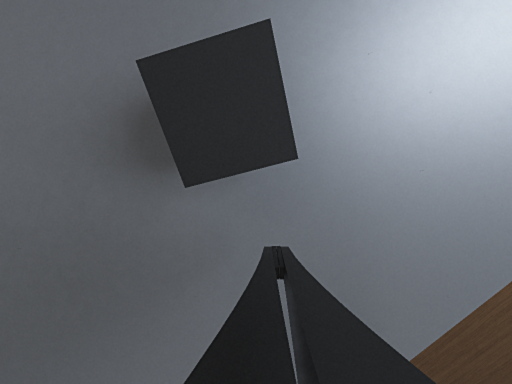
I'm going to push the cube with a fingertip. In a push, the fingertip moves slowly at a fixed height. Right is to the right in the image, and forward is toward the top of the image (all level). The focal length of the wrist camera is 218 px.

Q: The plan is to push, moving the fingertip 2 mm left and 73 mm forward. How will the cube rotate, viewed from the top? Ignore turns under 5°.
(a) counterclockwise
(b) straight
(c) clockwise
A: a

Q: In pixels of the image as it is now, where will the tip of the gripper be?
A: (277, 102)

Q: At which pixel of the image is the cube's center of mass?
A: (229, 113)

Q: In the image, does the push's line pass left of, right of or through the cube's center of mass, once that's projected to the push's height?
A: Right of it

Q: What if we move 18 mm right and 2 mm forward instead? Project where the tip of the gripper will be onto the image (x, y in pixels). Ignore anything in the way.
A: (309, 247)

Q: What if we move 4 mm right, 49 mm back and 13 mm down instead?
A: (278, 303)

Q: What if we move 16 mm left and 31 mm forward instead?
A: (245, 196)
